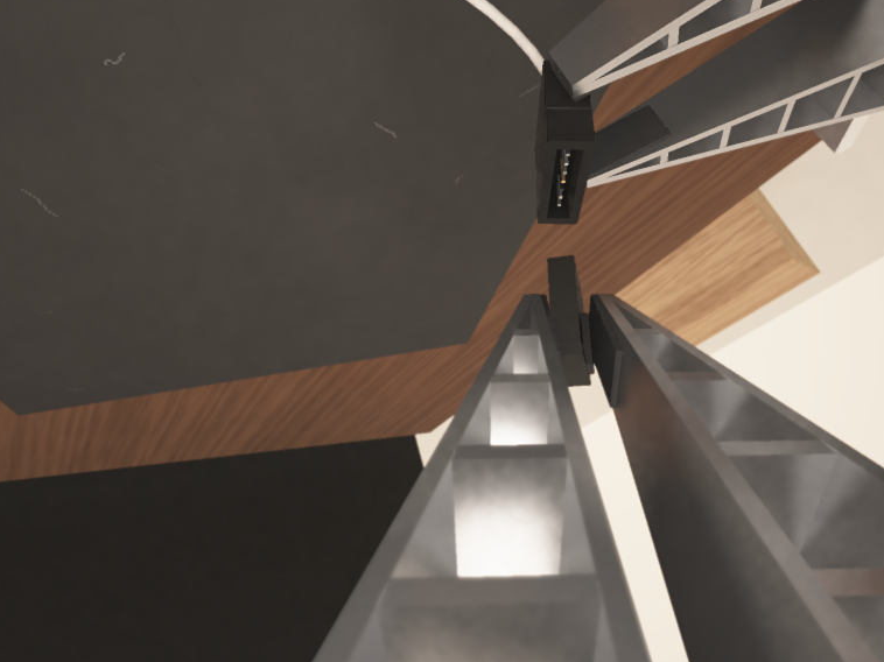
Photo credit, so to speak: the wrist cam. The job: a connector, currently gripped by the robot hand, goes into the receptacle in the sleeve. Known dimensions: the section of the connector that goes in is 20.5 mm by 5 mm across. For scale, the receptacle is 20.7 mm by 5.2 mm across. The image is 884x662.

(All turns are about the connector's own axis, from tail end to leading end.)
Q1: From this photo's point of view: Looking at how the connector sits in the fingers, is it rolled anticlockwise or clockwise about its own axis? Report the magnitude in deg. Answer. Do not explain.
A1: 14 degrees anticlockwise

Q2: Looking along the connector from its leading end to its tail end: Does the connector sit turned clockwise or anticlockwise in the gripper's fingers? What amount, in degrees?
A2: 14 degrees clockwise

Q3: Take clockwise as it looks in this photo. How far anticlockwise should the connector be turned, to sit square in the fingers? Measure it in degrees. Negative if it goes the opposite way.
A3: -14
